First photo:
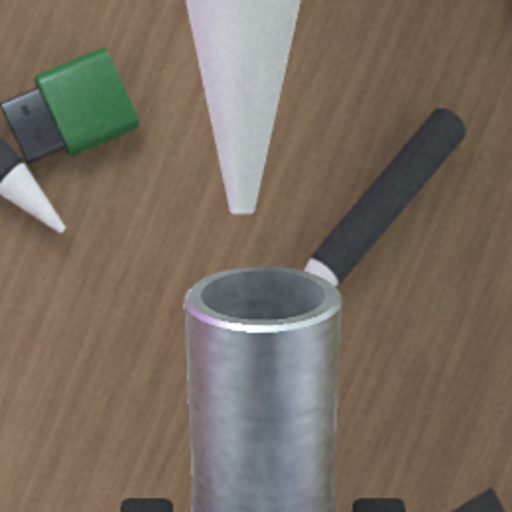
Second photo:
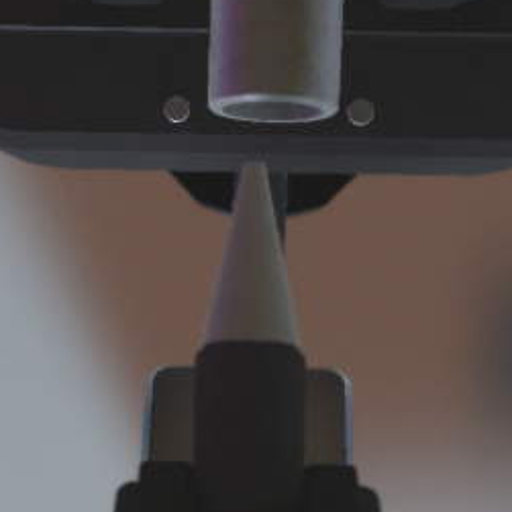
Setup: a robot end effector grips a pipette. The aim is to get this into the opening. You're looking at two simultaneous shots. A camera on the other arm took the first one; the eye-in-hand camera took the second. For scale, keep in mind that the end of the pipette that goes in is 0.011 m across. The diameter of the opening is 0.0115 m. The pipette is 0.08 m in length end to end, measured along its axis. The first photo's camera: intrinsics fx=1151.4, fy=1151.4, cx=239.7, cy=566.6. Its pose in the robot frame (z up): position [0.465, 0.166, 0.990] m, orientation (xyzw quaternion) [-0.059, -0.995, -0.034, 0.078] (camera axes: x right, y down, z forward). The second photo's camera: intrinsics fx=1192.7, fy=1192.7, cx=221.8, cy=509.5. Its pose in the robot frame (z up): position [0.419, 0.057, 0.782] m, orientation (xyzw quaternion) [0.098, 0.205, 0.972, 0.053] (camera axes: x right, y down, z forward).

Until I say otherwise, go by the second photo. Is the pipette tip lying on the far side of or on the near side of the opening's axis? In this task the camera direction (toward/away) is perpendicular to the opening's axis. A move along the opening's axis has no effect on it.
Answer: near side
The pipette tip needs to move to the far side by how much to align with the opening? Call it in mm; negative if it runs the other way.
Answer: 4.0
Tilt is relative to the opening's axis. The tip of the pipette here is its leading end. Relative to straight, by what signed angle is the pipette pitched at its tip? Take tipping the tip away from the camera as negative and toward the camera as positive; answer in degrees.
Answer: -11°
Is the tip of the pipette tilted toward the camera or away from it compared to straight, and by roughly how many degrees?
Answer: Away from the camera, 11°
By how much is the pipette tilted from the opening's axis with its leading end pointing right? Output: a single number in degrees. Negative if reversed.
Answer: -1
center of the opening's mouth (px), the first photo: [263, 294]
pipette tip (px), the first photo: [242, 212]
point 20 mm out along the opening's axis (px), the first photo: [263, 62]
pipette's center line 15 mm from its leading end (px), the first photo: [242, 31]
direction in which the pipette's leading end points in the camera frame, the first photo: [0.00, 0.90, 0.43]
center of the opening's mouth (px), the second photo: [273, 111]
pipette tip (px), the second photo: [254, 164]
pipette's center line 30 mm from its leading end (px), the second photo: [248, 438]
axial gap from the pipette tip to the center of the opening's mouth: 6.3 mm
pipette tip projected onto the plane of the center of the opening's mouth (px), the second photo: [256, 104]
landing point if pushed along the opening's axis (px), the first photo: [242, 277]
